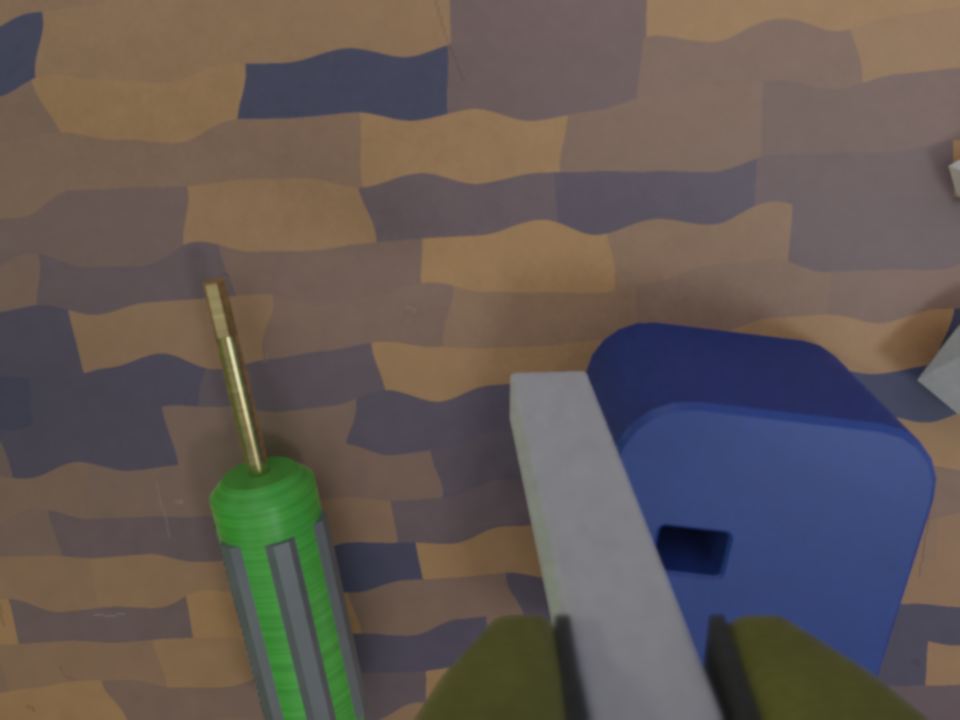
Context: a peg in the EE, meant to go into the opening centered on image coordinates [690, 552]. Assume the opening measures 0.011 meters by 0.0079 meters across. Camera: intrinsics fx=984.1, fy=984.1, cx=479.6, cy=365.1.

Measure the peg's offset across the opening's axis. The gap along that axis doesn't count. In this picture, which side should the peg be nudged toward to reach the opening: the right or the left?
It should be nudged toward the right.
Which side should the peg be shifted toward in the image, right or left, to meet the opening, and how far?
Right, 14 mm
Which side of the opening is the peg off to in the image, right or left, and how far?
Left, 14 mm
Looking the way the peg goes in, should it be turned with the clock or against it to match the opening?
With it
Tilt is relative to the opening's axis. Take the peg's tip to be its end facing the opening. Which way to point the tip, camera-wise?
Away from the camera.
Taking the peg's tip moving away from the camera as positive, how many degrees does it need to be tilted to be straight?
5°
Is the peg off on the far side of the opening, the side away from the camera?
No
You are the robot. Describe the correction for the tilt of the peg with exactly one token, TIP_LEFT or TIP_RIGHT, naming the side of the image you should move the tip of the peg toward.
TIP_RIGHT
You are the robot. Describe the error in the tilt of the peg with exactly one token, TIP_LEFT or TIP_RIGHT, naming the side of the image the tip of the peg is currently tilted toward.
TIP_LEFT
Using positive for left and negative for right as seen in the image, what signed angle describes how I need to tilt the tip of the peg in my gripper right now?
-3°
